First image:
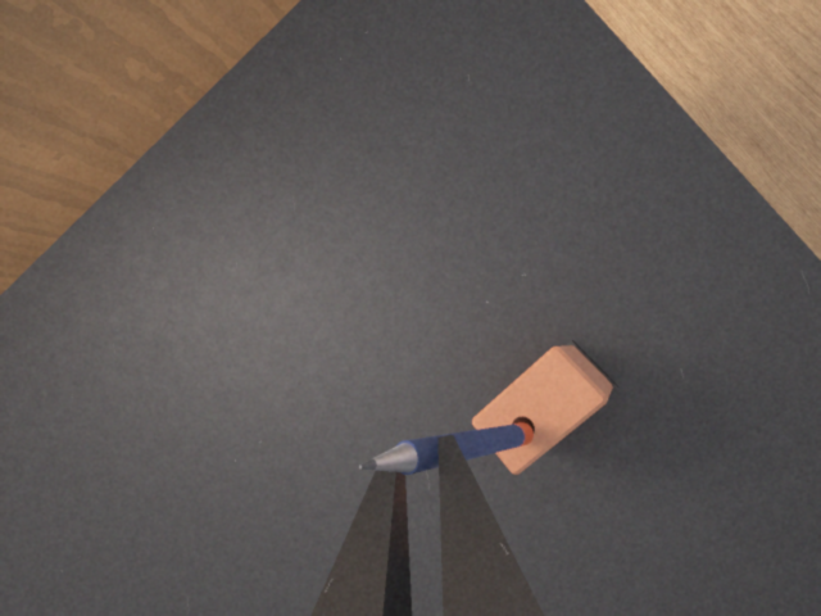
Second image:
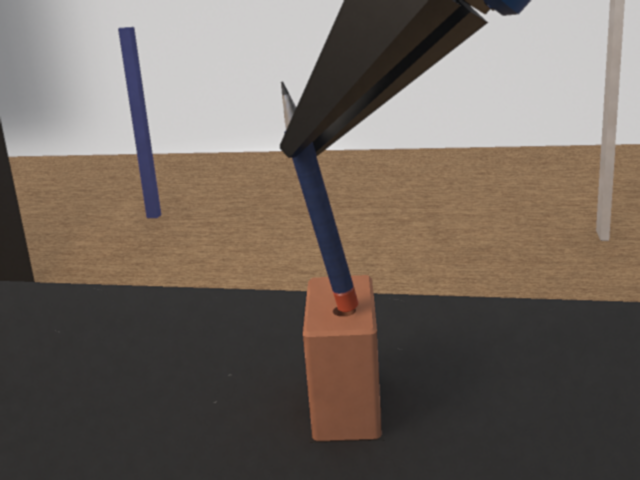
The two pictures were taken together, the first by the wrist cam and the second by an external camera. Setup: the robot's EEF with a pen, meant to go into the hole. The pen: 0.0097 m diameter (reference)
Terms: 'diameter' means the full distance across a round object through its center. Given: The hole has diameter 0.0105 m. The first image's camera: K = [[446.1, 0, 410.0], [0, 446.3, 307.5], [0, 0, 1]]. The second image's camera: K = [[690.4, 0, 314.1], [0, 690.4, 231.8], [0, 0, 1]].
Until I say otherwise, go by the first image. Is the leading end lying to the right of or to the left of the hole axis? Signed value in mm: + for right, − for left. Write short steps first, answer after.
Leading end at [523, 433], hole at [523, 427]
Gap along the axis ≈ 2.4 mm
Pushed straight in, it lands at [525, 432]
Its miss has a component of 1.8 px right
Scale that way ≈ 2.26 px/mm
Offset = 1.8 / 2.26 = 0.8 mm
Answer: 0.8
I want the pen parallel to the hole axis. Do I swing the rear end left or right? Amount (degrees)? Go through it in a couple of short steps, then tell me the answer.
Leading end at [523, 433]
50 mm back along its center line: [466, 445]
If it were straight, that would be at [492, 461]
The difference has a component of 26.6 px left
At about 2.78 px/mm, that's 26.6 / 2.78 = 9.6 mm
Its rear end leans asin(9.6 / 50) = 11° that way, so its leading end points right
Answer: 11 degrees right
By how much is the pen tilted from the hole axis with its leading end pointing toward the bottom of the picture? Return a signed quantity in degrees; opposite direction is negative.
5
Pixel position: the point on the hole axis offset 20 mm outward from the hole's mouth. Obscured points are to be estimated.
[512, 436]
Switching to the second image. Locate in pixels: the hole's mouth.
[344, 310]
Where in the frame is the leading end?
[348, 306]
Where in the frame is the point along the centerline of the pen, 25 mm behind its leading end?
[334, 259]
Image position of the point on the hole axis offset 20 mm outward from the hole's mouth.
[341, 270]
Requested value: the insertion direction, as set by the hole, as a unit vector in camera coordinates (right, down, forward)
[0.07, 0.92, 0.38]
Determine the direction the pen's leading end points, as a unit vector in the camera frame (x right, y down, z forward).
[0.26, 0.86, 0.44]
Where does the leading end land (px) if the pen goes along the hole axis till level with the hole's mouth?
[348, 311]
